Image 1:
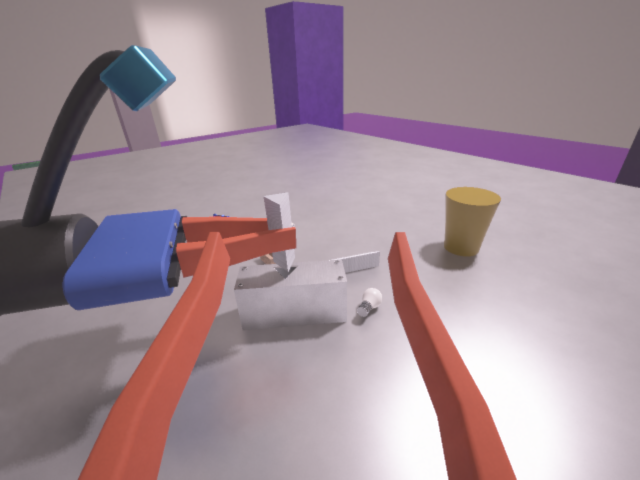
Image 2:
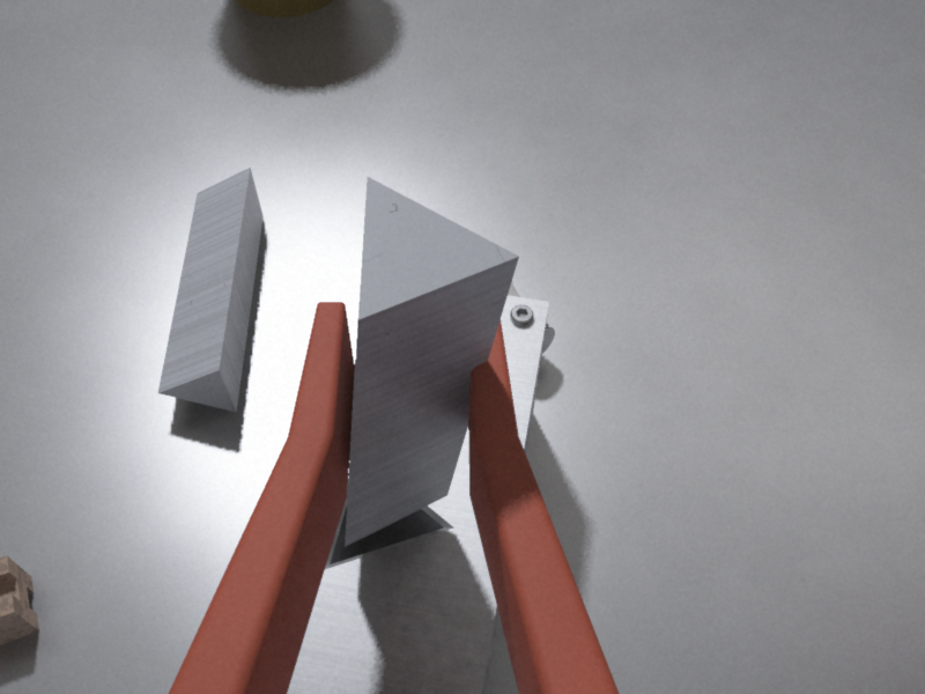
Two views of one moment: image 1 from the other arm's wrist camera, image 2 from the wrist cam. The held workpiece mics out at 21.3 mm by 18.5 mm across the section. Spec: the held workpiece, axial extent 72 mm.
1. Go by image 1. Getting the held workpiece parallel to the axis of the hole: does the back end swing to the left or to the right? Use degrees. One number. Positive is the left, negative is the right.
-1

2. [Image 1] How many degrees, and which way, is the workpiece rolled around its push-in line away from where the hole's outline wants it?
11° counterclockwise.

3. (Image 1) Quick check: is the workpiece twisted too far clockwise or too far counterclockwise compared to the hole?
counterclockwise

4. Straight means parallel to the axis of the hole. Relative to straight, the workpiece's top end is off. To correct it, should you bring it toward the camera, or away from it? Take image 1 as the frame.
away

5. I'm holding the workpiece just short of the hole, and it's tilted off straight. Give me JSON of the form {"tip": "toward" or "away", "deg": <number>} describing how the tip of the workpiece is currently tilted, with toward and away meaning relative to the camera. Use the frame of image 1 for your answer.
{"tip": "away", "deg": 7}

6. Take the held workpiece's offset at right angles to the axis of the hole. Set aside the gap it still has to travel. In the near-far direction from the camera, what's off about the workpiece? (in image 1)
It's too near the camera.

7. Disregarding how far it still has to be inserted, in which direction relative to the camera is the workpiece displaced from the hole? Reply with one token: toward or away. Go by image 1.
toward
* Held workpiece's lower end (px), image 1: (285, 263)
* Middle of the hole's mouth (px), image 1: (285, 270)
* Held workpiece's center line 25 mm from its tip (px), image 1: (283, 243)
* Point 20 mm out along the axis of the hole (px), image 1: (283, 253)
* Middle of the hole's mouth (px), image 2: (377, 513)
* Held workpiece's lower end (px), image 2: (381, 492)
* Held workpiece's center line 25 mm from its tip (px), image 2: (390, 431)
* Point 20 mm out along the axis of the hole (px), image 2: (369, 467)
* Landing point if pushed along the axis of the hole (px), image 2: (384, 510)
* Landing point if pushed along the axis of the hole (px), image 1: (286, 271)
